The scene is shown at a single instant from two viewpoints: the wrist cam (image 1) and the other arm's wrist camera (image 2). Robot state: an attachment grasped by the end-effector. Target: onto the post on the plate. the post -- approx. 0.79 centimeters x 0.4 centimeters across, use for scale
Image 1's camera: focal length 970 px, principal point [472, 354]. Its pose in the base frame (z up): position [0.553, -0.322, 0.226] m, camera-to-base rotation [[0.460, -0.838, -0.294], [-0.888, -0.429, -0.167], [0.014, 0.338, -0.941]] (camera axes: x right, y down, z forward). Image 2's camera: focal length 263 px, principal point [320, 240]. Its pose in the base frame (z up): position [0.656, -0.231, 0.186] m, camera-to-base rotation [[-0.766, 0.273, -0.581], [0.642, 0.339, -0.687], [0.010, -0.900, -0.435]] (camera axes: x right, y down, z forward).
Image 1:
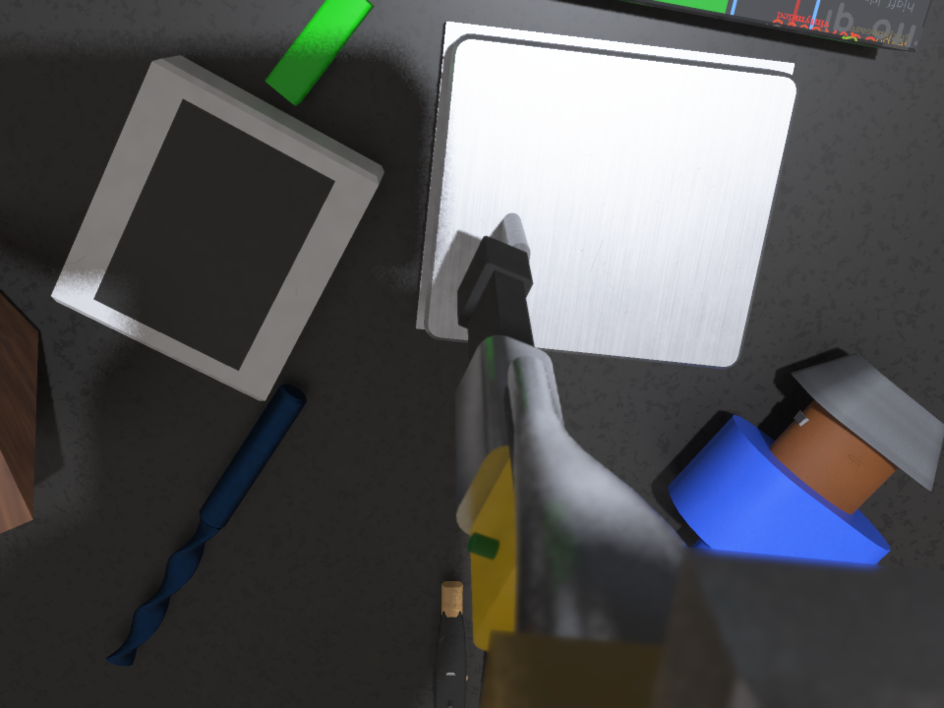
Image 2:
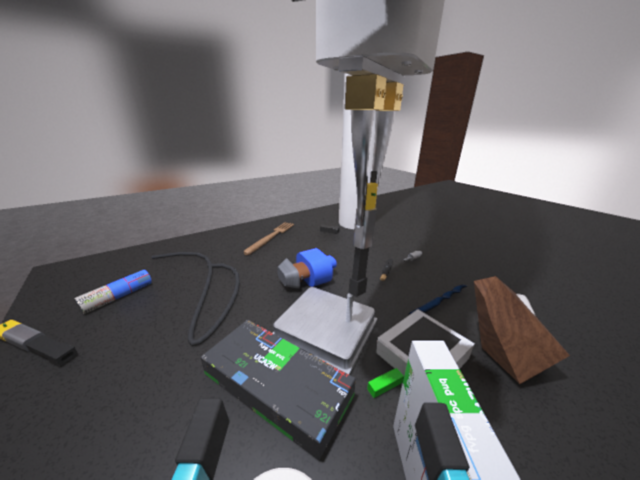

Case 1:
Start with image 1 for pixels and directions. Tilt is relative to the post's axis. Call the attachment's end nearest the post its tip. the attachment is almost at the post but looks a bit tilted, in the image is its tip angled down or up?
its tip is angled up.

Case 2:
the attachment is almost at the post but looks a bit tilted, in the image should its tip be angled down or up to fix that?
its tip should be angled down.

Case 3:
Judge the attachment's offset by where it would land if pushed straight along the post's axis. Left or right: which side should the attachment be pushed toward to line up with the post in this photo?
right

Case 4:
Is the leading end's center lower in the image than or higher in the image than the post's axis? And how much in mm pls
1.4 mm lower

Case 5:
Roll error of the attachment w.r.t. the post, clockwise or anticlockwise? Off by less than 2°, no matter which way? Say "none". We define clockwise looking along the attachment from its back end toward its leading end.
clockwise

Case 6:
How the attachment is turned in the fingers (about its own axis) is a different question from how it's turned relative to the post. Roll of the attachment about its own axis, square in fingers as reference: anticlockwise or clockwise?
clockwise

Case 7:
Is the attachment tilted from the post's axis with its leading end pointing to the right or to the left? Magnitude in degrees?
0°
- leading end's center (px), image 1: [491, 273]
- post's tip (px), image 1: [518, 263]
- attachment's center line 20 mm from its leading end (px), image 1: [496, 317]
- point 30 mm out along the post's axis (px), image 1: [529, 309]
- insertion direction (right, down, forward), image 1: [-0.01, -0.34, 0.94]
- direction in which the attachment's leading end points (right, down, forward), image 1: [-0.02, -0.45, 0.89]
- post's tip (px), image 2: [350, 294]
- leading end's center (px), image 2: [357, 292]
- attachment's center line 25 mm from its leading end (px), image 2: [360, 266]
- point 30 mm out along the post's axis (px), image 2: [352, 264]
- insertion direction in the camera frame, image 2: [-0.01, 0.90, 0.44]
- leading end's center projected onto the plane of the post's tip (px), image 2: [356, 294]
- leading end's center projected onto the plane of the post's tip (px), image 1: [491, 270]

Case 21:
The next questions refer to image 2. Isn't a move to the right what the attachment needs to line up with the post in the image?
No

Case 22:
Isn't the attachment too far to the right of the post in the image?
Yes

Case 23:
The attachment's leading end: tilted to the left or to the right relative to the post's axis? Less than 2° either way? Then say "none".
none
